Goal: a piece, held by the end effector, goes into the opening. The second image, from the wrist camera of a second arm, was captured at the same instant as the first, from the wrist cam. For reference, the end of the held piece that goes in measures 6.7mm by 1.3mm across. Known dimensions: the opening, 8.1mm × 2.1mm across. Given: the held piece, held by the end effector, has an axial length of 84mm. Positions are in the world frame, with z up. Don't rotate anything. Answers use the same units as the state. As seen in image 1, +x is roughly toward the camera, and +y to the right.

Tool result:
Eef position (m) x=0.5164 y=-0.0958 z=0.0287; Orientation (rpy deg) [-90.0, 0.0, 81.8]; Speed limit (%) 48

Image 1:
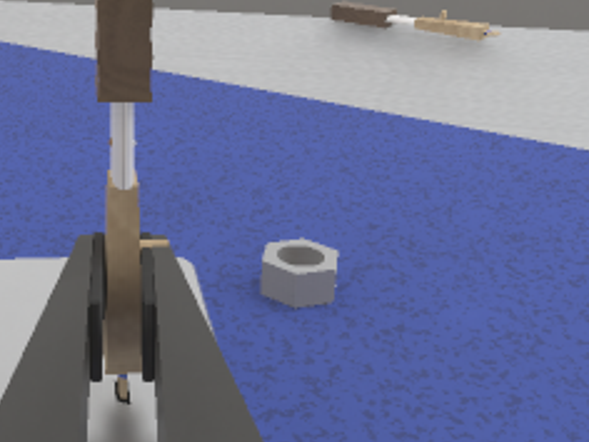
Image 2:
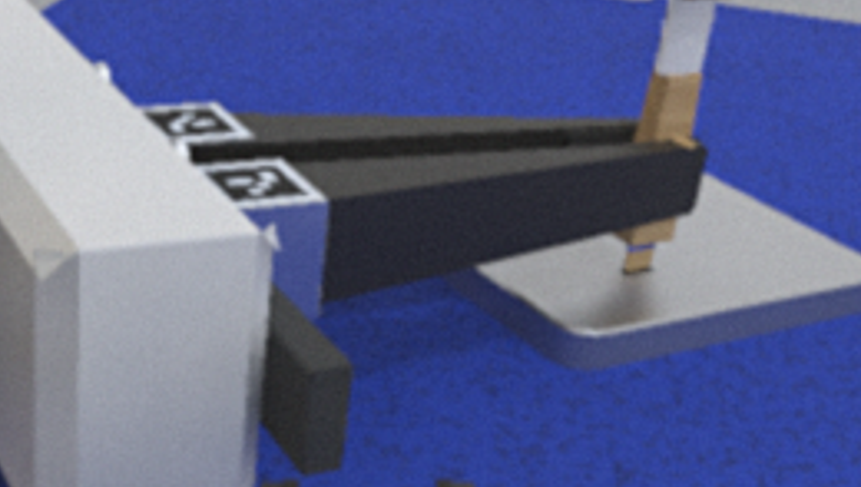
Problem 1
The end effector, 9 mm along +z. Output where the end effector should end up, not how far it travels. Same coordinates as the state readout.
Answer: x=0.5164 y=-0.0958 z=0.0377
